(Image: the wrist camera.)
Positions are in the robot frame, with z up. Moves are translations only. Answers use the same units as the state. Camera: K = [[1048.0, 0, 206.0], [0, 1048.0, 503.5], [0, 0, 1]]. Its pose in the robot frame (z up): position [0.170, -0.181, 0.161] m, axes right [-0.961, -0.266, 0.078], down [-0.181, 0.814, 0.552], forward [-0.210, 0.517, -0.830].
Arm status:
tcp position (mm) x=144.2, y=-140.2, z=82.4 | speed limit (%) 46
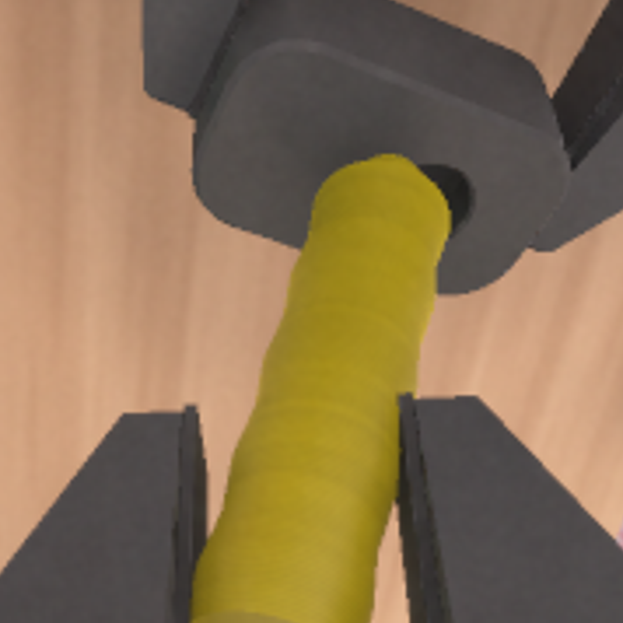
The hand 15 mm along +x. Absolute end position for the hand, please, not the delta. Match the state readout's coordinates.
x=159.2, y=-140.2, z=82.4
